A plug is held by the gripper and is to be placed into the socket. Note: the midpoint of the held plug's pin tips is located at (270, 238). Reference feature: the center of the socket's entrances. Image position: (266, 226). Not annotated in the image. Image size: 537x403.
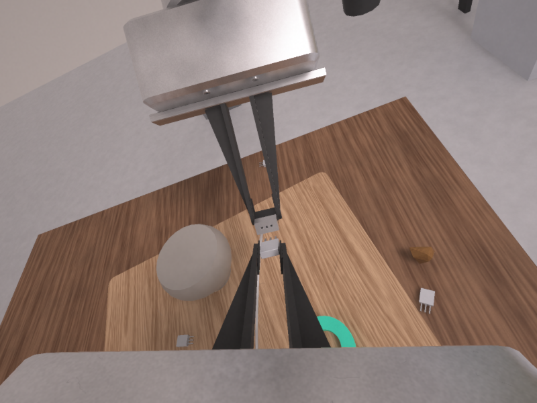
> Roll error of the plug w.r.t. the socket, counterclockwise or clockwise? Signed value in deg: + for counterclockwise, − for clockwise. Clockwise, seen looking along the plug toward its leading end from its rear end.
+2
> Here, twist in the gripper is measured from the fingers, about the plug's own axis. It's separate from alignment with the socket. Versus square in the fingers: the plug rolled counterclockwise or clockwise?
Counterclockwise
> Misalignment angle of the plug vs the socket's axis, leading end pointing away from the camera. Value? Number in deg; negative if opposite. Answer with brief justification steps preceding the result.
Leading end at (270, 238)
20 mm back along its center line: (269, 253)
If it were straight, that would be at (271, 253)
The difference has a component of 0.1 px away from the camera
At about 1.48 px/mm, that's 0.1 / 1.48 = 0.1 mm
Its rear end leans asin(0.1 / 20) = 0° that way
Answer: 0
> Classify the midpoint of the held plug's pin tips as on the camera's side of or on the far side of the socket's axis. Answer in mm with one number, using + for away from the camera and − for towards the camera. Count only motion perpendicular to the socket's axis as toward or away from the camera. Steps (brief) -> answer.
Leading end at (270, 238), socket at (266, 226)
Gap along the axis ≈ 16.4 mm
Pushed straight in, it lands at (270, 227)
Its miss has a component of 0.8 px away from the camera
Scale that way ≈ 1.27 px/mm
Offset = 0.8 / 1.27 = 0.6 mm
Answer: +0.6
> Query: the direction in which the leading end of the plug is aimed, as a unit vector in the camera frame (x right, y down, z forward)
[0.04, -0.33, 0.94]
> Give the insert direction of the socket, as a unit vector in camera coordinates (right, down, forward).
[0.00, -0.33, 0.95]
